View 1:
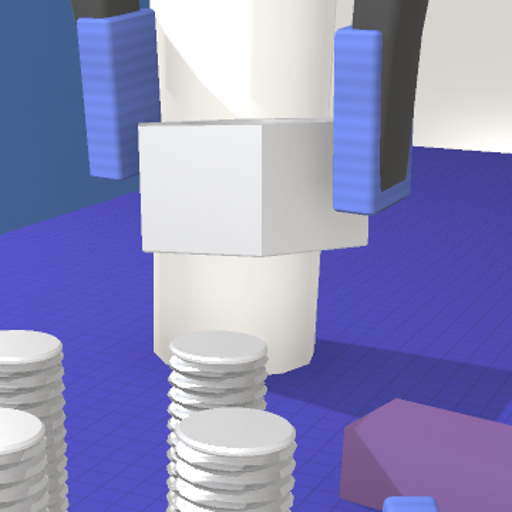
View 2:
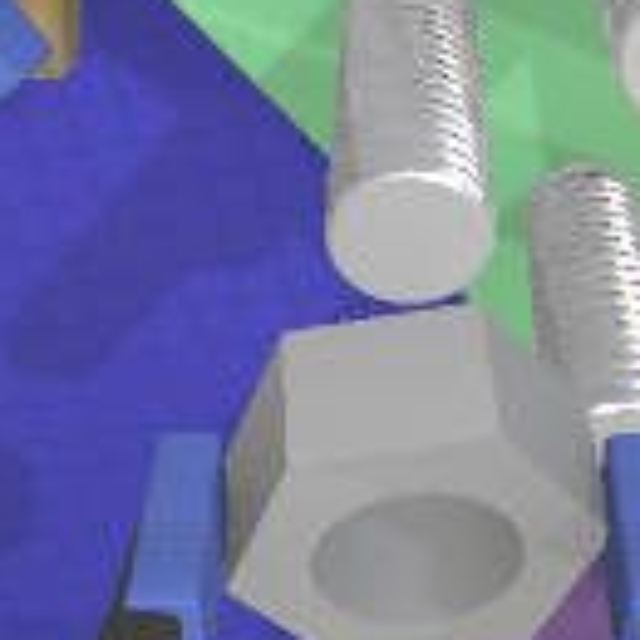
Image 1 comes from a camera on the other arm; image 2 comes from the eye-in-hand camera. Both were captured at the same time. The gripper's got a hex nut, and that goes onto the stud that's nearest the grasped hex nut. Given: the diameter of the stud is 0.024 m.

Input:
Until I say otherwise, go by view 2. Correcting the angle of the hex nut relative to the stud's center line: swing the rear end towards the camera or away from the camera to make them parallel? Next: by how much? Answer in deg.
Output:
3 degrees towards

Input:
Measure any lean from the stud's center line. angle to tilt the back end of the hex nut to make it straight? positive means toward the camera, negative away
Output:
+3°

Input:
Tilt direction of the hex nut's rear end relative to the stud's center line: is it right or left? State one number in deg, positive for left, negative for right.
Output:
-5

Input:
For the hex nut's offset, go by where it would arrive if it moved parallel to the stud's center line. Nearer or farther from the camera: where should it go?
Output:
nearer

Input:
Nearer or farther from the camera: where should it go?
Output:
nearer
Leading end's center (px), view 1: [249, 241]
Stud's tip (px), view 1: [235, 426]
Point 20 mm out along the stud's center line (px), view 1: [239, 325]
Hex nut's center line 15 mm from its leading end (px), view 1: [249, 154]
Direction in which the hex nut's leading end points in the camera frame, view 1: [0.03, 0.94, 0.33]
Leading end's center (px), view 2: [403, 429]
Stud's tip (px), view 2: [409, 242]
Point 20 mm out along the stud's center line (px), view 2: [409, 336]
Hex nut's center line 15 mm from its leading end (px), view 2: [414, 525]
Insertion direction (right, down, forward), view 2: [0.00, -0.71, 0.71]
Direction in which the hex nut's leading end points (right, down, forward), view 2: [-0.08, -0.74, 0.67]
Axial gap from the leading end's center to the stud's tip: 35.3 mm
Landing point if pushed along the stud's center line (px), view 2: [405, 250]
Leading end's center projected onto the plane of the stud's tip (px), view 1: [242, 425]

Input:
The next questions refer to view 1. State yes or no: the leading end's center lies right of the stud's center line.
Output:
Yes

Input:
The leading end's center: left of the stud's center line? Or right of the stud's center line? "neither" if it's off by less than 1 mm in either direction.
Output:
Right

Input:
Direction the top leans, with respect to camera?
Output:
Away from the camera.

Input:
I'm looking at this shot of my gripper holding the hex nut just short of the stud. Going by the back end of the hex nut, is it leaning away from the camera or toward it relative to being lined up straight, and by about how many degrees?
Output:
Away from the camera, 5°
